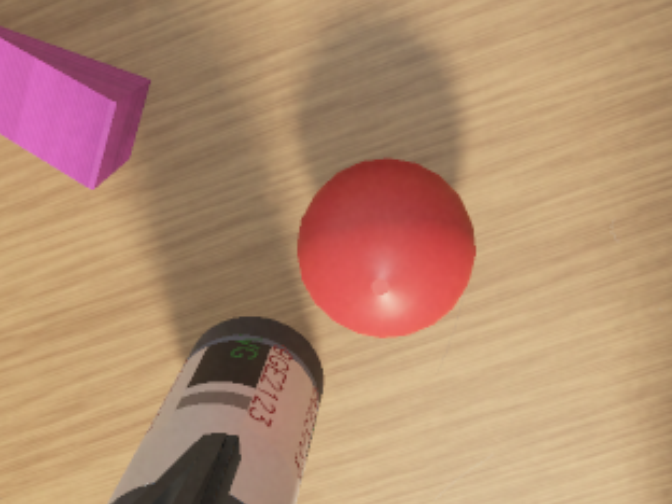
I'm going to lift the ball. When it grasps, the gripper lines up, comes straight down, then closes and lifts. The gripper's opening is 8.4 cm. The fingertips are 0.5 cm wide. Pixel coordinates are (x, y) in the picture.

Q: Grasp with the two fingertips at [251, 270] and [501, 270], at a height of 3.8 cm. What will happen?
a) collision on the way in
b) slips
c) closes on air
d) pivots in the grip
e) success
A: e
